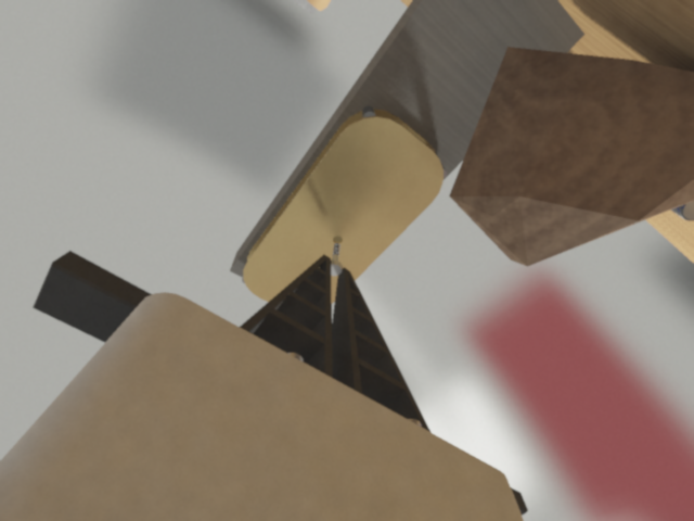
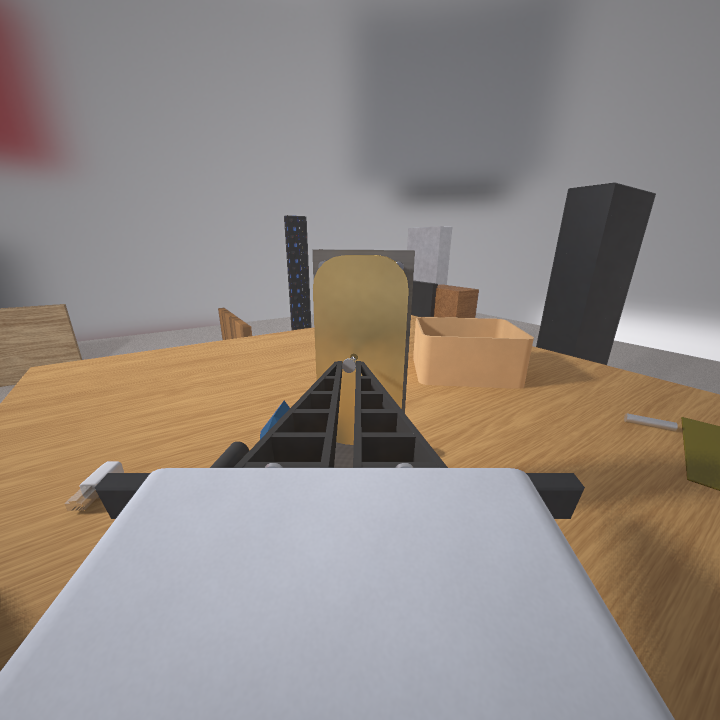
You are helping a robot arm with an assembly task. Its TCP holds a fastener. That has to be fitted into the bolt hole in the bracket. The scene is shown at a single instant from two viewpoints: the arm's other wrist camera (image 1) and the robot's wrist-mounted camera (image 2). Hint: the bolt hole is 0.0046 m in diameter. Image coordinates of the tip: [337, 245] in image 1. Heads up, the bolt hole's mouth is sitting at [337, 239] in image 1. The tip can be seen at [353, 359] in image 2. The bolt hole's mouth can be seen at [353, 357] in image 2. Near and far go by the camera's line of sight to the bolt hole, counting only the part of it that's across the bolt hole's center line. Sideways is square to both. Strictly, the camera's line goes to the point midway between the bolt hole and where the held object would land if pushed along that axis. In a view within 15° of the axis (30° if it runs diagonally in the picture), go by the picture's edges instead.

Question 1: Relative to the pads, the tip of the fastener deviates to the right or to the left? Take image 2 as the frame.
right
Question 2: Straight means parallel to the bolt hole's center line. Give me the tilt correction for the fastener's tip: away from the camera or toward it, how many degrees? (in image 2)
Toward the camera, 7°
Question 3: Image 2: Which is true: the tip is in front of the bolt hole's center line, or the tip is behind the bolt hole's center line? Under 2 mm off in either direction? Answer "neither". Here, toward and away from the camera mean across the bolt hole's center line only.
neither
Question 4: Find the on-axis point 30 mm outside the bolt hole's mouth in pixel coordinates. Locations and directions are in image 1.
[337, 281]
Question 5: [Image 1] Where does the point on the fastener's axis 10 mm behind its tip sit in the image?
[335, 259]
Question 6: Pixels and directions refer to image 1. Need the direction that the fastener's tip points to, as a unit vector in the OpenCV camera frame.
[0.07, -0.68, 0.73]
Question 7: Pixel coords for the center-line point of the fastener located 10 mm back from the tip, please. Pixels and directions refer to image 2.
[350, 363]
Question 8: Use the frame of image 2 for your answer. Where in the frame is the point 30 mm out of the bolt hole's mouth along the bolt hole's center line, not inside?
[345, 378]
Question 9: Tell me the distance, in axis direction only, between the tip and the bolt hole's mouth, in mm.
3.8 mm
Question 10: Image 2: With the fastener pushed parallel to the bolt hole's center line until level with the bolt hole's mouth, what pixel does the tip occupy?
[354, 356]
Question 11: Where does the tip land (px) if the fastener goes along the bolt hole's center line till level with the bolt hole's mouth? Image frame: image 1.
[337, 240]
